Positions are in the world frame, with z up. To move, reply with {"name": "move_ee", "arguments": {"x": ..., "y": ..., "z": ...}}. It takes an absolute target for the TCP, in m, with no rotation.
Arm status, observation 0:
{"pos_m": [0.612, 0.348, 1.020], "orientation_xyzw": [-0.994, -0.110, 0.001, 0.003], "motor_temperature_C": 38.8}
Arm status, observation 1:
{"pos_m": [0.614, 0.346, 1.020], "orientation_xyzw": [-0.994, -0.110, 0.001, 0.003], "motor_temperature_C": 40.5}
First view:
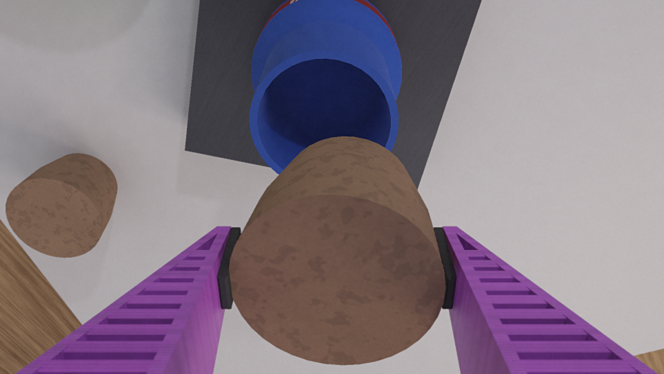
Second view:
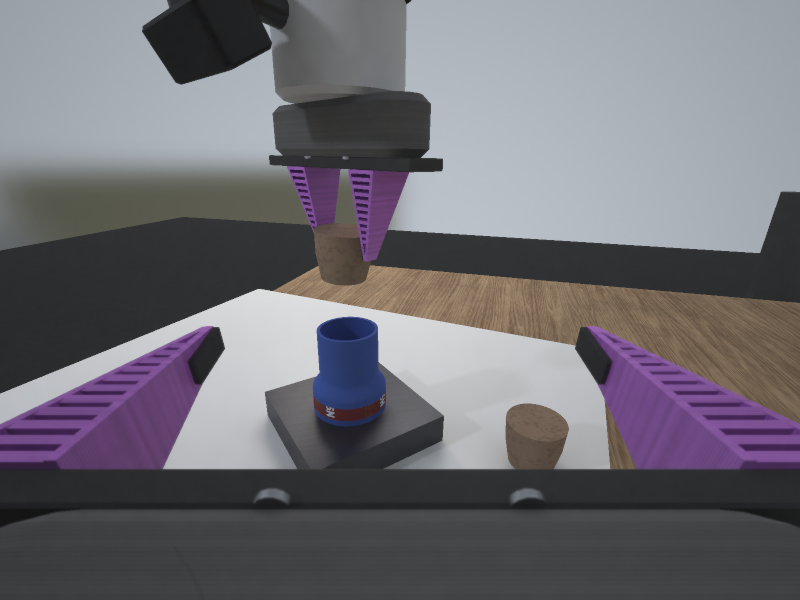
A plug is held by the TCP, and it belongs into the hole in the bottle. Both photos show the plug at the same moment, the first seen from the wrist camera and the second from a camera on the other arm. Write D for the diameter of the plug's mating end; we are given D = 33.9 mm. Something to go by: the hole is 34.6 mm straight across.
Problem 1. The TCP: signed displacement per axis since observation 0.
[0.002, -0.002, 0.000]
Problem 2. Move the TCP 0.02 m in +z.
{"name": "move_ee", "arguments": {"x": 0.614, "y": 0.346, "z": 1.040}}
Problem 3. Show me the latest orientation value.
[-0.994, -0.110, 0.001, 0.003]
